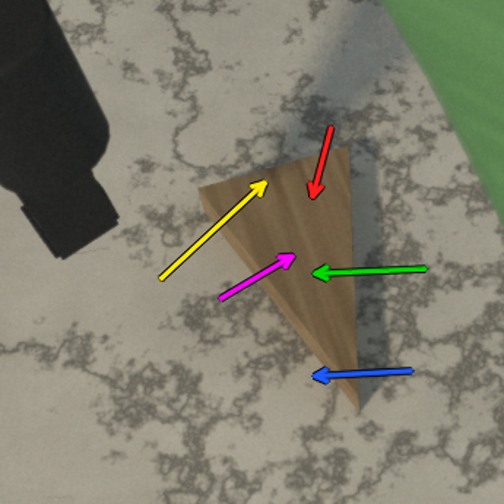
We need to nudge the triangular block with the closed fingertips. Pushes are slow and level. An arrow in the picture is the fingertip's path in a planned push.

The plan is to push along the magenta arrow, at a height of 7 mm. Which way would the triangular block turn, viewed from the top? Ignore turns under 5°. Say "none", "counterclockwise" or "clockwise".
none
